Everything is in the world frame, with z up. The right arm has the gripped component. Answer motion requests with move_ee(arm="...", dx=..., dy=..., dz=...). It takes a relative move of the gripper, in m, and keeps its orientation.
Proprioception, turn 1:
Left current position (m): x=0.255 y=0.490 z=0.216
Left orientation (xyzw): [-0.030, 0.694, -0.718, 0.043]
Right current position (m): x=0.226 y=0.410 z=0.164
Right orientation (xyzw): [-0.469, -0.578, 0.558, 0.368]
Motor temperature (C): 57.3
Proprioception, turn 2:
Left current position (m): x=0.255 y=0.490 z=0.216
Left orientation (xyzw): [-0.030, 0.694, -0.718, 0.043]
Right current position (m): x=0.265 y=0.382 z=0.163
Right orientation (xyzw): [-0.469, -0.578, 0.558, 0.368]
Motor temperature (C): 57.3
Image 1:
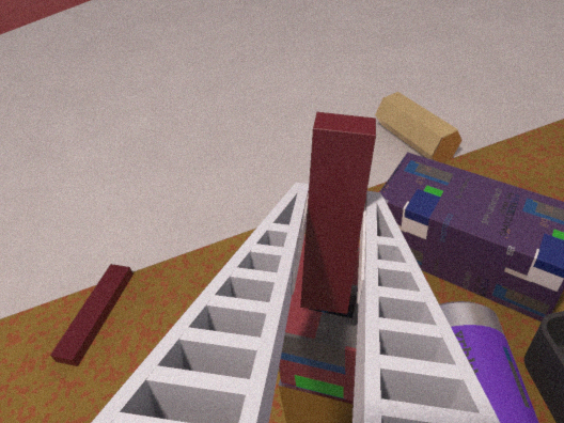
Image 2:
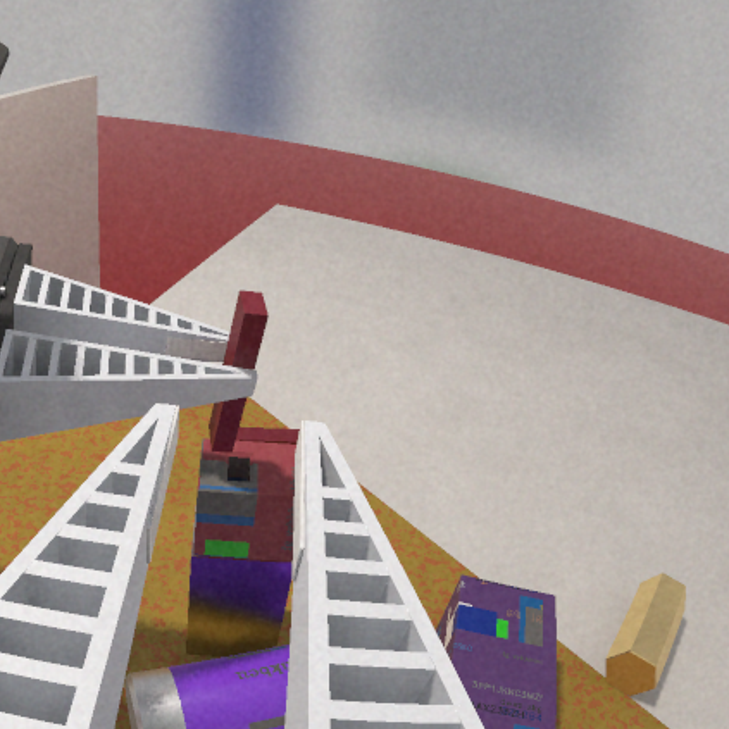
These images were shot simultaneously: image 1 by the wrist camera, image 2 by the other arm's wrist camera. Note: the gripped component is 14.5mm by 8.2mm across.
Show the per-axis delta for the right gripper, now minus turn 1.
x=0.039 y=-0.028 z=-0.001
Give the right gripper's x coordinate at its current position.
0.265 m
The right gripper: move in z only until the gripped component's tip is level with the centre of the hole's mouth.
move_ee(arm="right", dx=0.000, dy=0.000, dz=-0.013)
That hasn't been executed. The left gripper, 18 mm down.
move_ee(arm="left", dx=0.000, dy=0.000, dz=-0.018)
